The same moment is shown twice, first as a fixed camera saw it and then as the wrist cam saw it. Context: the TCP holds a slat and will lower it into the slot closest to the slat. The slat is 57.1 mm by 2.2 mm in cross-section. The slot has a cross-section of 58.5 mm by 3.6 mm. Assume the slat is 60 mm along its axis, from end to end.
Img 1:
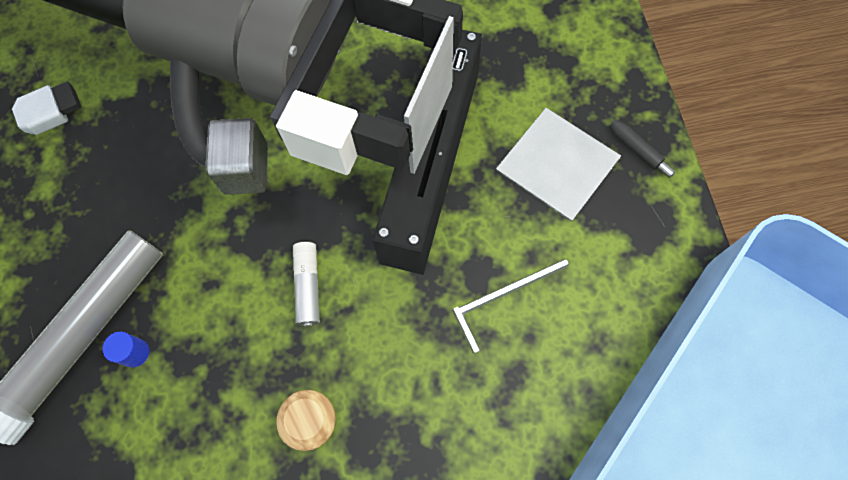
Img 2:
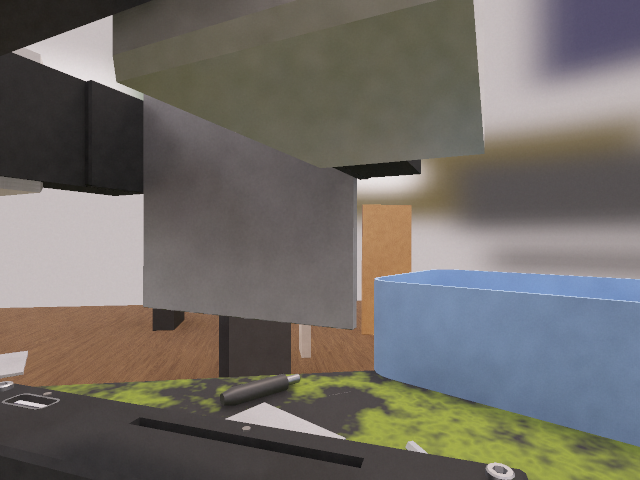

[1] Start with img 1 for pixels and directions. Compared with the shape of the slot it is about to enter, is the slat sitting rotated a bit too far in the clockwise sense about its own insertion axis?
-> Yes
